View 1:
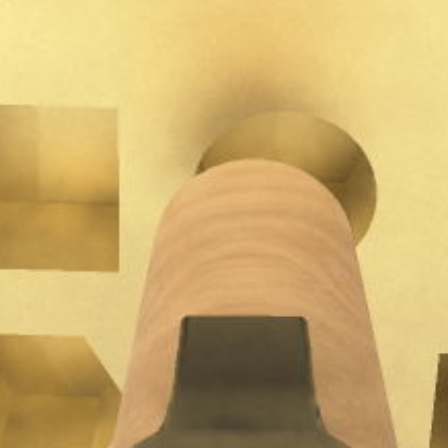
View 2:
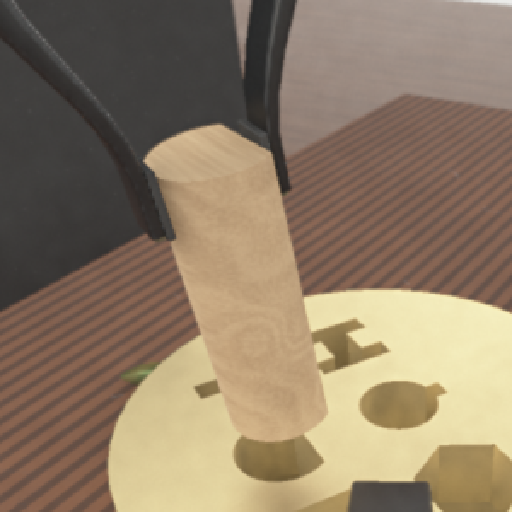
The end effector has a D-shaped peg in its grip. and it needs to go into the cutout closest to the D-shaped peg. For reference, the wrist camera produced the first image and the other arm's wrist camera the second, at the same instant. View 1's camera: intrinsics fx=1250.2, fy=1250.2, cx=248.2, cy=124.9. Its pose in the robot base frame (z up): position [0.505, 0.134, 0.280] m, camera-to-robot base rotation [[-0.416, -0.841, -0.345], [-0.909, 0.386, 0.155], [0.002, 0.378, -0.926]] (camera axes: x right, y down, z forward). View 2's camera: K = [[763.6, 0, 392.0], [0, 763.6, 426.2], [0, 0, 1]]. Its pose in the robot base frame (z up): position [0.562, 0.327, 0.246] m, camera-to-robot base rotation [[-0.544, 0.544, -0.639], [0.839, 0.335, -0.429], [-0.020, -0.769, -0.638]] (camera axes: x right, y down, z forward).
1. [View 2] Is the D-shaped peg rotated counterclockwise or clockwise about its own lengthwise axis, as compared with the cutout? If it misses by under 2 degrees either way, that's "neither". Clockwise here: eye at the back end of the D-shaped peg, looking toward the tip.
Counterclockwise
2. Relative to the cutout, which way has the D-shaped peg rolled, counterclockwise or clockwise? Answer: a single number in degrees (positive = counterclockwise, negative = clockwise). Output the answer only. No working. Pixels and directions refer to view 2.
6
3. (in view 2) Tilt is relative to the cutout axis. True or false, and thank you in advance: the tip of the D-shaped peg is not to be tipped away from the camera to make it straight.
True
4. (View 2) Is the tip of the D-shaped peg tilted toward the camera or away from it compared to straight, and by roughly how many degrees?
Away from the camera, 2°
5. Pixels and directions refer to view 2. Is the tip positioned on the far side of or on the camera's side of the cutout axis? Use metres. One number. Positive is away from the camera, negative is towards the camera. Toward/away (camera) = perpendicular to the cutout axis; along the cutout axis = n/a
-0.0059
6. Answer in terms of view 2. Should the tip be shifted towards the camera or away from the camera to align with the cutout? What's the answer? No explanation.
Away
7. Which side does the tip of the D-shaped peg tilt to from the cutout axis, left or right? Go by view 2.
Right
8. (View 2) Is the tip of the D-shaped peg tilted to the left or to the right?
The tip is tilted to the right.
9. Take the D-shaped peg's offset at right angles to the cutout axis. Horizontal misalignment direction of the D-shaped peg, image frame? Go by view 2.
right
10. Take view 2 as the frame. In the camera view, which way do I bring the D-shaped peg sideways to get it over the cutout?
To the left
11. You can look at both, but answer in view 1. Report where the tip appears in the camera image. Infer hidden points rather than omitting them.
(253, 255)
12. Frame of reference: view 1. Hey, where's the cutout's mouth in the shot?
(284, 197)
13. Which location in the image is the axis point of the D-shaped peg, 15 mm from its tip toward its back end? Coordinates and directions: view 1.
(253, 289)
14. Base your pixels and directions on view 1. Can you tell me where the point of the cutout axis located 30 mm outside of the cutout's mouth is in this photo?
(289, 271)
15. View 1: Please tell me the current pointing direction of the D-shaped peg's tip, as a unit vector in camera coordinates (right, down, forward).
[0.00, -0.28, 0.96]
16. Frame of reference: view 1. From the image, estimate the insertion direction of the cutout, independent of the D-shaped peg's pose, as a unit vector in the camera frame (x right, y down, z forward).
[0.00, -0.38, 0.93]
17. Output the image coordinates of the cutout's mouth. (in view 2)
(281, 448)
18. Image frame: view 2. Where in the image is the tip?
(281, 405)
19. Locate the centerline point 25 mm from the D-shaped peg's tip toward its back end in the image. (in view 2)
(265, 349)
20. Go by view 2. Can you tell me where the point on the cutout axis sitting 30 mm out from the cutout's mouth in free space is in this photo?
(272, 384)
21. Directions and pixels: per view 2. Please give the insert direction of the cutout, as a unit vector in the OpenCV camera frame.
[0.02, 0.77, 0.64]
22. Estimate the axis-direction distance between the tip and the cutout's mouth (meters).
0.0246 m
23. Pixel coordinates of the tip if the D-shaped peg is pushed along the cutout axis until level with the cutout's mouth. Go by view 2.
(288, 457)
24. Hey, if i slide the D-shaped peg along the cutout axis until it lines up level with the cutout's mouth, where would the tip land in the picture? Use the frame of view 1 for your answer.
(253, 196)
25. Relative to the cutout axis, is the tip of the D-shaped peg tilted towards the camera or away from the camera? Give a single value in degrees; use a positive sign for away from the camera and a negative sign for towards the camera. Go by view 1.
6
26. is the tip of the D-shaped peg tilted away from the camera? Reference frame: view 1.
yes
